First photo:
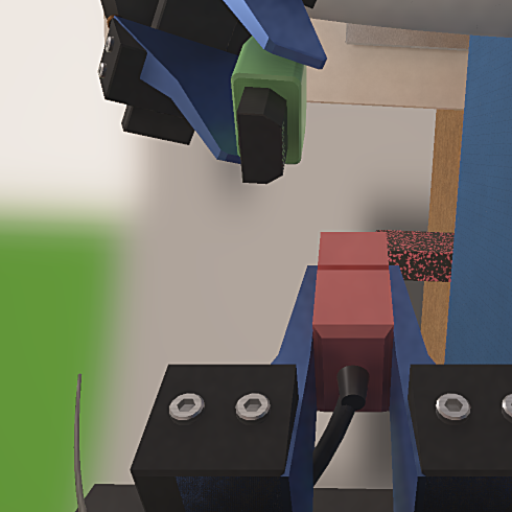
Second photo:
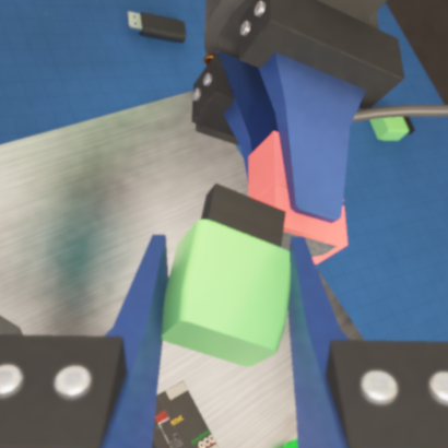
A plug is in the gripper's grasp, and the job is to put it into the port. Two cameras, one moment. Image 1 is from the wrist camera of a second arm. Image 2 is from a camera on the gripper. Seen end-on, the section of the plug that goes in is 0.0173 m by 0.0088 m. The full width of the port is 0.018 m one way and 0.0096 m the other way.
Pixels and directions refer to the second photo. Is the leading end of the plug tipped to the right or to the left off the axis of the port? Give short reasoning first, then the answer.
Leading end at [242, 205]
30 mm back along its center line: [220, 330]
If it were straight, that would be at [242, 335]
The difference has a component of 21.7 px to the left
At about 5.02 px/mm, that's 21.7 / 5.02 = 4.3 mm
Its back end leans asin(4.3 / 30) = 8° that way, so its leading end points to the right
So: right

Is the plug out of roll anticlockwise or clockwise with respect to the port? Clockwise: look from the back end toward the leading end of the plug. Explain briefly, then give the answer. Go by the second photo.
Across its leading end, its midline runs from [207, 191] to [276, 219]
Matched to the port, that would run from [209, 190] to [275, 220]
So it's rolled about 4° anticlockwise
So: anticlockwise

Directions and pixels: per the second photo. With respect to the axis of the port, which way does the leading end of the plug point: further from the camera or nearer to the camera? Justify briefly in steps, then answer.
If it were straight, the plug would be seen about 60° from end-on
It's seen about 56° from end-on
Its back end leans 60 - 56 = 4° nearer to the camera, so its leading end points further from the camera
So: further

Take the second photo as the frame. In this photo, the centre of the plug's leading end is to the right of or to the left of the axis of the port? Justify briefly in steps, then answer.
Leading end at [242, 205], port at [297, 245]
Gap along the axis ≈ 5.2 mm
Pushed straight in, it lands at [243, 185]
Its miss has a component of 52.9 px to the left
Scale that way ≈ 4.02 px/mm
Offset = 52.9 / 4.02 = 13.2 mm
So: left

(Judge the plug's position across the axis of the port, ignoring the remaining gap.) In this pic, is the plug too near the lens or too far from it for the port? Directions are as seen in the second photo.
Too near

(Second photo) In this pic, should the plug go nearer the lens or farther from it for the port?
Farther
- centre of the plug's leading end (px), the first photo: [260, 151]
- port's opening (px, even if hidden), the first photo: [353, 273]
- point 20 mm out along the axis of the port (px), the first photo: [353, 227]
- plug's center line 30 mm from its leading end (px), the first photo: [277, 82]
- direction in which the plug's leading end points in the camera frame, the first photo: [-0.02, 0.69, -0.72]
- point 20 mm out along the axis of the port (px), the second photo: [300, 315]
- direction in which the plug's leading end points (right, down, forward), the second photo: [0.16, -0.84, 0.51]
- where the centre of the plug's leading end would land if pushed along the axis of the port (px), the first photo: [257, 162]
